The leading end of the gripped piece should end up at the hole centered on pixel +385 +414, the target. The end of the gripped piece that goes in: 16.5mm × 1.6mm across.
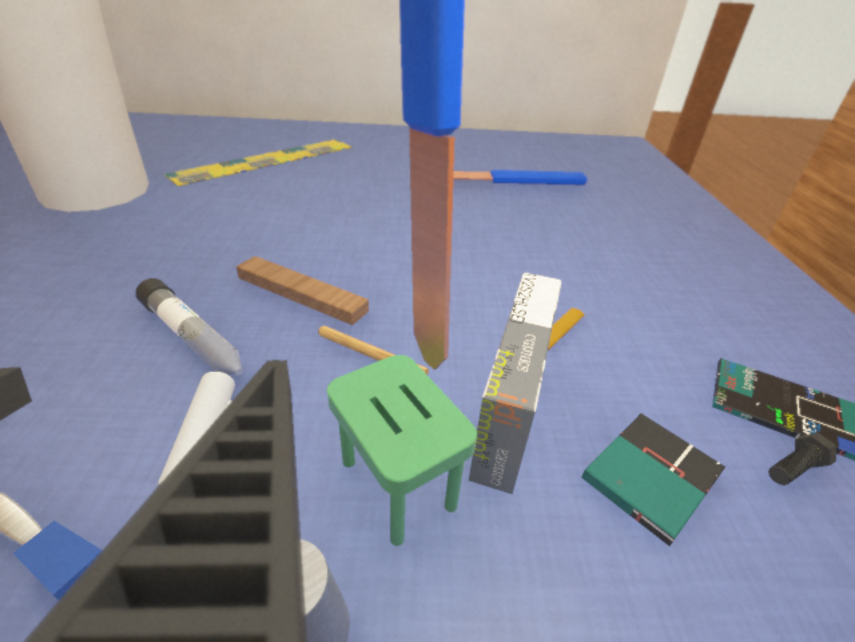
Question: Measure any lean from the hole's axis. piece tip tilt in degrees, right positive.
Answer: 3
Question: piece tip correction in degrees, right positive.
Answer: -3
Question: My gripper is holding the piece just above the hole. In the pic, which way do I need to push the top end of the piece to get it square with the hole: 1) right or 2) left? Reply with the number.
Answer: 1
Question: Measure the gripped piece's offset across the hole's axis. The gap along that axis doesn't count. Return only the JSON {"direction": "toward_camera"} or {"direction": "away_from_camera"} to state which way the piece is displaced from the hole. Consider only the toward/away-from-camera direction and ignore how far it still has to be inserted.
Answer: {"direction": "away_from_camera"}
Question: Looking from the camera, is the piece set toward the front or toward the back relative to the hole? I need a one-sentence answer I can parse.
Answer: It is set toward the back.
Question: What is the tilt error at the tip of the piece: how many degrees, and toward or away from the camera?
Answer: 4° toward the camera
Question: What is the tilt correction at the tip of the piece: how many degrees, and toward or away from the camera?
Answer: 4° away from the camera
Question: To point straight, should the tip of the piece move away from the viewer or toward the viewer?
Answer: away
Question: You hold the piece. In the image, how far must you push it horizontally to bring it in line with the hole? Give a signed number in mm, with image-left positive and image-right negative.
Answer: +14.0 mm
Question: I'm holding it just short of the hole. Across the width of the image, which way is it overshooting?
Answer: To the right.
